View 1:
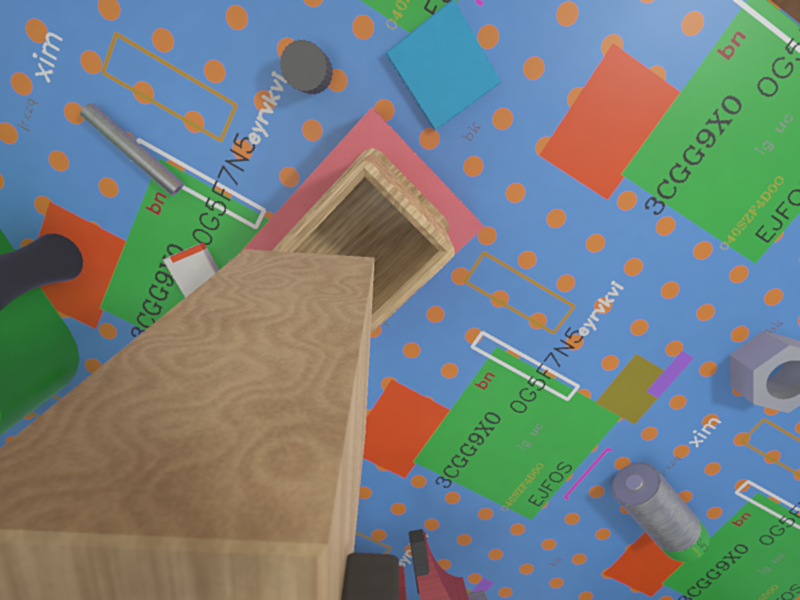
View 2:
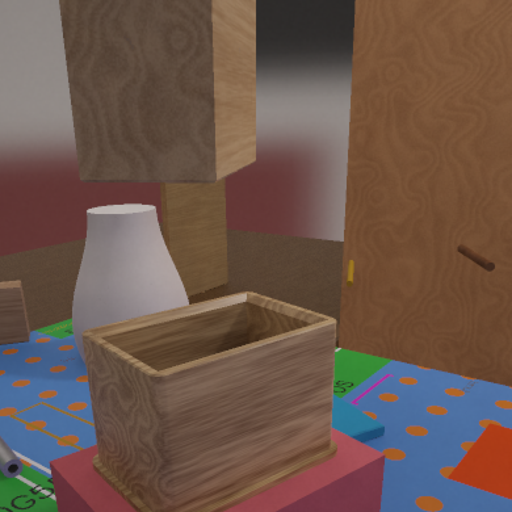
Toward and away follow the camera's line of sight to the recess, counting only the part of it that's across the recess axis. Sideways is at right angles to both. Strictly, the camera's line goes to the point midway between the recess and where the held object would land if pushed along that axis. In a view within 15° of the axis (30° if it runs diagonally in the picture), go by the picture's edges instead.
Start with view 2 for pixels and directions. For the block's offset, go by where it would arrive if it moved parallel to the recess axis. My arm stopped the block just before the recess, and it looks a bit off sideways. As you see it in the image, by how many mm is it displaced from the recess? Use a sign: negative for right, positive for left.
+5.8 mm
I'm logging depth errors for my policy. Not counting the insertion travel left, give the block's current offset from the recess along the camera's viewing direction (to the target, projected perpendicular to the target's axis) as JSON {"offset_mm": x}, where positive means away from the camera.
{"offset_mm": -6.0}
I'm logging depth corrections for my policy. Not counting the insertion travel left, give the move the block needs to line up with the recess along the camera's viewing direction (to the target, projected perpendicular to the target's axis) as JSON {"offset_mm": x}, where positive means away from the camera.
{"offset_mm": 6.0}
